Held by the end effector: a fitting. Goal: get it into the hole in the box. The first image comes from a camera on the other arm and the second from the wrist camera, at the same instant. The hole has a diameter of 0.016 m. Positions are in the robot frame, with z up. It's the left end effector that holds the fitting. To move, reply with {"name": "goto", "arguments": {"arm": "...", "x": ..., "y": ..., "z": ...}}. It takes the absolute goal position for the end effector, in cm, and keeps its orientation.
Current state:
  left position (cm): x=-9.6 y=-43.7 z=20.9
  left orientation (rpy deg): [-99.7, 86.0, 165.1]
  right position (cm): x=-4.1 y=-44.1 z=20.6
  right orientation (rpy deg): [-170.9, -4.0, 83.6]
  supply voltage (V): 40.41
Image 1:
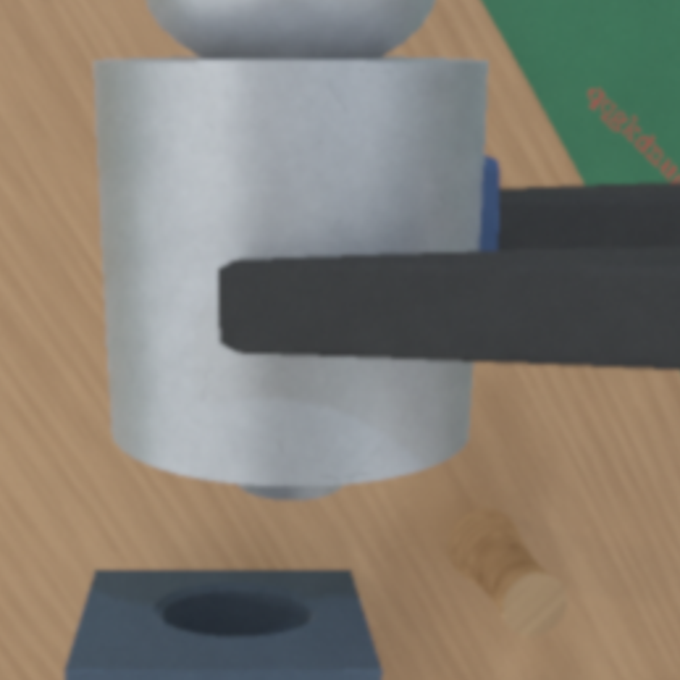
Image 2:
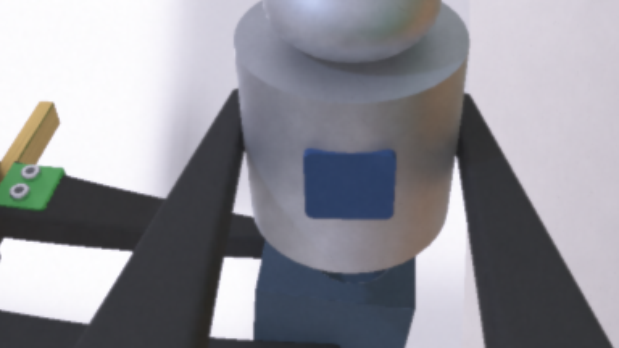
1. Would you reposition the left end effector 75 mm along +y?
{"name": "goto", "arguments": {"arm": "left", "x": -9.6, "y": -36.2, "z": 20.9}}
